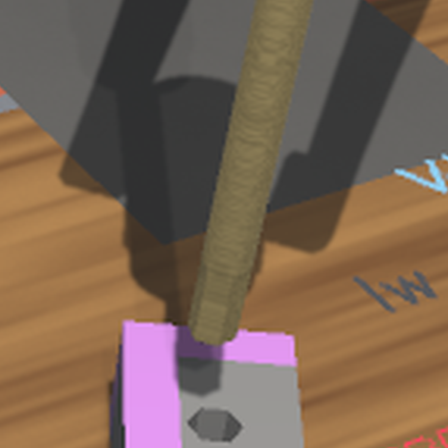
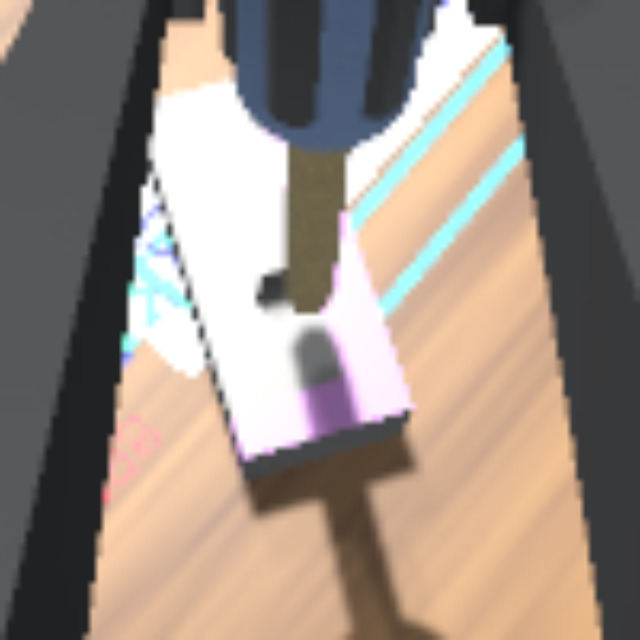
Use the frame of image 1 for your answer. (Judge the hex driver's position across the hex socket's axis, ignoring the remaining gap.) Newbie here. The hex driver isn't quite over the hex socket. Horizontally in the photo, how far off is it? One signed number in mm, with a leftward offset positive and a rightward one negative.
+2.4 mm

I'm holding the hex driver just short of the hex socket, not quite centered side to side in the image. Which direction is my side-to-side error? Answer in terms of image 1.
Leftward.

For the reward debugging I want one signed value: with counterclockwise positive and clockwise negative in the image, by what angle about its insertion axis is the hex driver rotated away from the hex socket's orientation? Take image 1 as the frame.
-18°

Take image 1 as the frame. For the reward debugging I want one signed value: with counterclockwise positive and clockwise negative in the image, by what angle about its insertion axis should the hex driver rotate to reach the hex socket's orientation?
18°

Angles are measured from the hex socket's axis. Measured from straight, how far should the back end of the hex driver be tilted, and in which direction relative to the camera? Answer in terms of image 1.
3°, toward the camera

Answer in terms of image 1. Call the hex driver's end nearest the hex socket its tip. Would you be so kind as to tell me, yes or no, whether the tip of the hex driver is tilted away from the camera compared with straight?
No

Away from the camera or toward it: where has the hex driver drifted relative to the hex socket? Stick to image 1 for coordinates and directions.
Away from it

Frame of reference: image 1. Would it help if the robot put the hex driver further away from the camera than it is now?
No
